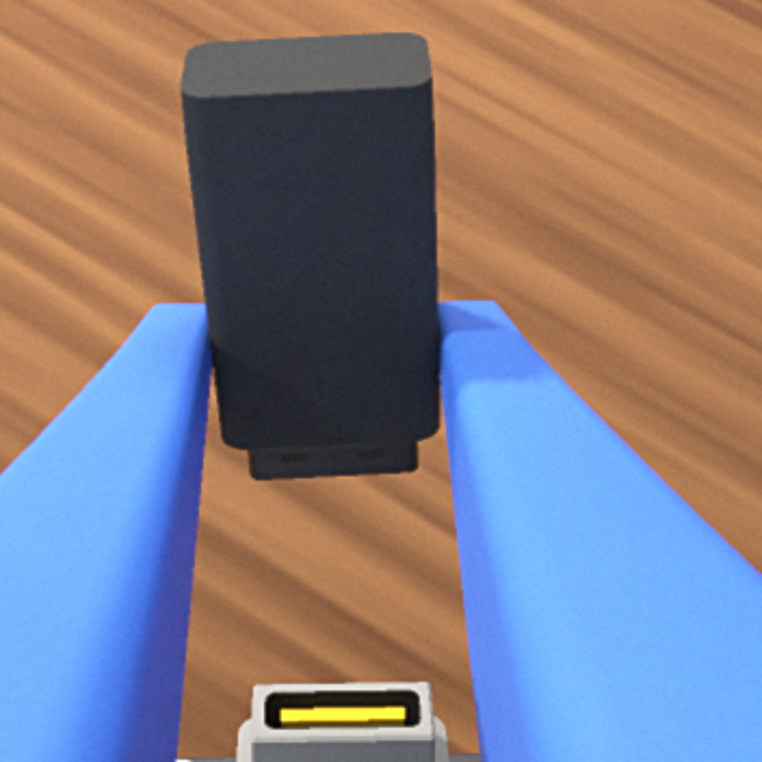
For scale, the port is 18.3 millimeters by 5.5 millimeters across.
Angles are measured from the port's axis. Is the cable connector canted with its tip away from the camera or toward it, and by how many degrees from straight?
Tip away from the camera, 5°
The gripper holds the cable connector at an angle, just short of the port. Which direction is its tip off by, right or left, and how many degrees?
Right, 3 degrees
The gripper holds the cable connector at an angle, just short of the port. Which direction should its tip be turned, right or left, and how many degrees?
Left, 3 degrees
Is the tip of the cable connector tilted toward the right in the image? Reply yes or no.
yes
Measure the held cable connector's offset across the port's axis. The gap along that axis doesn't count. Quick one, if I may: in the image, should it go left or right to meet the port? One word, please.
right
